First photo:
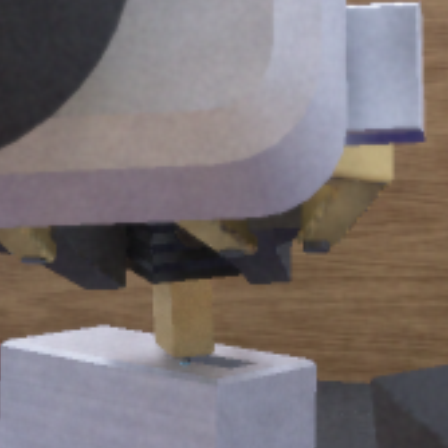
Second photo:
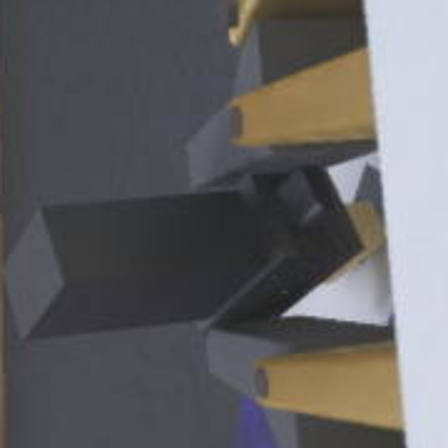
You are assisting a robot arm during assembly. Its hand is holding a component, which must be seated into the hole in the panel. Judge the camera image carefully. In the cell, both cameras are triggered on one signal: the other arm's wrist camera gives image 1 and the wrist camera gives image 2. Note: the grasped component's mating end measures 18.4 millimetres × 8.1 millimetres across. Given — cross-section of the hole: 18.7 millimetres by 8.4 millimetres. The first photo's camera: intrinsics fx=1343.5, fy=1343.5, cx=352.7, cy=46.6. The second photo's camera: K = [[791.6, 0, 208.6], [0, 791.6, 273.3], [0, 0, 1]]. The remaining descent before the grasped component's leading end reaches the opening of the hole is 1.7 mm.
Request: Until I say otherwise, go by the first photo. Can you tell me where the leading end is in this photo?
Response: (183, 348)
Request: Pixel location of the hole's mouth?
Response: (209, 359)
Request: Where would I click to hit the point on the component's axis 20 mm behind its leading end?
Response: (179, 249)
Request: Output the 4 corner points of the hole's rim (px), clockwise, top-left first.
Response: (161, 356), (190, 351), (258, 363), (230, 368)
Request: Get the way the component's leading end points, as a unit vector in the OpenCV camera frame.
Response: [0.05, 1.00, -0.03]
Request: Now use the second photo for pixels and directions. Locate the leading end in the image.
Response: (353, 244)
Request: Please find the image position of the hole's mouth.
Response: (364, 214)
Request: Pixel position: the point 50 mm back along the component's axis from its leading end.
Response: (137, 265)
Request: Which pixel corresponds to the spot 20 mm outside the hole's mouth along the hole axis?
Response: (286, 212)
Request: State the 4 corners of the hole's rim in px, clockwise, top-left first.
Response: (366, 162), (394, 179), (362, 266), (336, 247)
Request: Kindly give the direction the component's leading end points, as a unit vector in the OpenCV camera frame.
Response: [0.81, -0.09, 0.58]
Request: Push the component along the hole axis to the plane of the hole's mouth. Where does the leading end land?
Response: (359, 244)
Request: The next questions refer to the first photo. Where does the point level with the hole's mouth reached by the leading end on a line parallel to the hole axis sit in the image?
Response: (183, 357)
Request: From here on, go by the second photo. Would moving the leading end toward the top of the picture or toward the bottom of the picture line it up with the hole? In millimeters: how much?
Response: up, 5.9 mm
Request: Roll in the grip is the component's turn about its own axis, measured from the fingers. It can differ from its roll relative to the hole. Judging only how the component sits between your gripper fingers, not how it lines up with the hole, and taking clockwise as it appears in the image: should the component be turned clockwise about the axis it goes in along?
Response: Yes
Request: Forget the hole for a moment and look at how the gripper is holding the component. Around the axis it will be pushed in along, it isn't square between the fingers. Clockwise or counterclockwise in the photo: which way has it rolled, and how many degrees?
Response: counterclockwise, 26.3 degrees
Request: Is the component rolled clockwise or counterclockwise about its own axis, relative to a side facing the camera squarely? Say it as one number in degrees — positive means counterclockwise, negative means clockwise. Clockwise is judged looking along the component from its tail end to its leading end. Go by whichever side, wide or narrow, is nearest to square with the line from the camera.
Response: 26.1
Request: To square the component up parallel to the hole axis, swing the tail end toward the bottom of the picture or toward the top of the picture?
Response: up
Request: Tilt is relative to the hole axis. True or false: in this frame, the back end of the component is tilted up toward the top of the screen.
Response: False
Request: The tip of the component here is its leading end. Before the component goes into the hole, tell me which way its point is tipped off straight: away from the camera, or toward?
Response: Away
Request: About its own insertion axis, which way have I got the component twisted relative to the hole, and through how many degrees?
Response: Clockwise, through 33.0 degrees.
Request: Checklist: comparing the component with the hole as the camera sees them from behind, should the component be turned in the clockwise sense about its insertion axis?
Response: No
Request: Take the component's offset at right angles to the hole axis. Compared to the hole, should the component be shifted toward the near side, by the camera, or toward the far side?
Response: Toward the near side, 1.2 mm.
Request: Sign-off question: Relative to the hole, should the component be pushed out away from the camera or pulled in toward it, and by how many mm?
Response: In toward the camera, 1.2 mm
